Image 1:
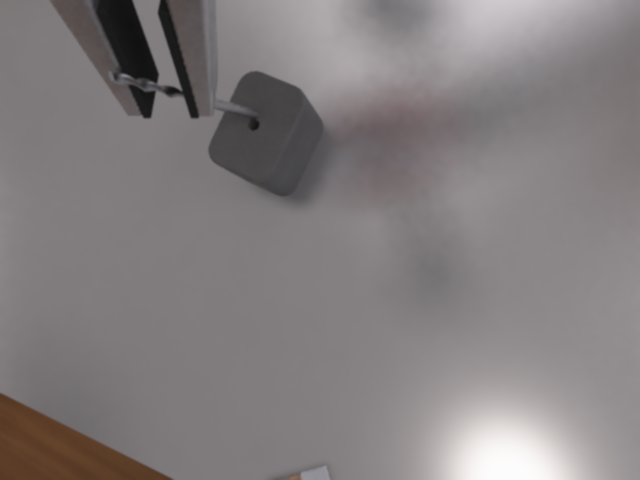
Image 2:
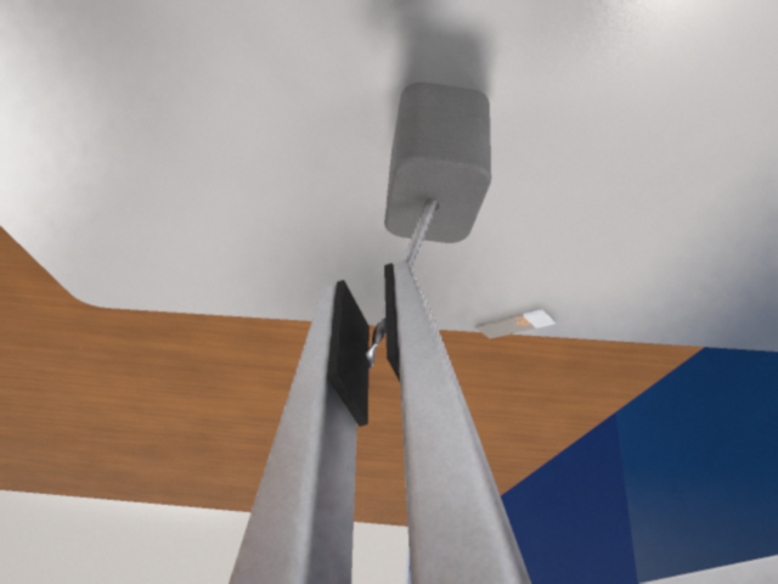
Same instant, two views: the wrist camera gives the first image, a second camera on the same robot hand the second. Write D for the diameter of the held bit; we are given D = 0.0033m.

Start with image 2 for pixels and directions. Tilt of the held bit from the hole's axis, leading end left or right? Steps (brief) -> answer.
Leading end at (432, 200)
30 mm back along its center line: (394, 294)
If it were straight, that would be at (428, 291)
The difference has a component of 34.4 px left
At about 3.78 px/mm, that's 34.4 / 3.78 = 9.1 mm
Its rear end leans asin(9.1 / 30) = 18° that way, so its leading end points right
Answer: right
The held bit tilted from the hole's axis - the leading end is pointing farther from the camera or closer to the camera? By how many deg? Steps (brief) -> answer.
If it were straight, the held bit would be seen about 51° from end-on
It's seen about 65° from end-on
Its rear end leans 65 - 51 = 14° farther from the camera, so its leading end points closer to the camera
Answer: closer, 14 degrees
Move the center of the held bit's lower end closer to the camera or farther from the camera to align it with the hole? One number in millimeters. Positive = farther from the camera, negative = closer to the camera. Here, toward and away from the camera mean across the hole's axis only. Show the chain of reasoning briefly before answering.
Image 2: leading end at (432, 200), hole at (432, 206)
Image 1: leading end at (256, 114), hole at (253, 124)
Let g be the gap along the axis, d the offset away from image 2's camera, and s the offset to the right in image 2
s ≈ 0.1 mm
In image 2 it looks -1.7 mm out along the axis: 0.78 g + 0.63 d = -1.7
In image 1 it looks -3.2 mm across the axis (down is positive): 0.9 d - 0.43 s = -3.2
Solving: g = 0.7 mm, d = -3.5 mm
Answer: 3.5
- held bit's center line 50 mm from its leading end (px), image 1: (132, 81)
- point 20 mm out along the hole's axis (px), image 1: (231, 104)
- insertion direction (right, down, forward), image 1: [0.22, 0.08, 0.97]
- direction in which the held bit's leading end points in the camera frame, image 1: [0.55, -0.04, 0.84]
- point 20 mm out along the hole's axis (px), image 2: (429, 264)
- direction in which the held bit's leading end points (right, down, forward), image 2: [0.36, -0.90, 0.26]
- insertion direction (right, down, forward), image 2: [0.08, -0.86, 0.50]
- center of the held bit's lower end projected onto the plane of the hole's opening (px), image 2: (432, 198)
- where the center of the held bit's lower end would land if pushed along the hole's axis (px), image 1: (257, 115)
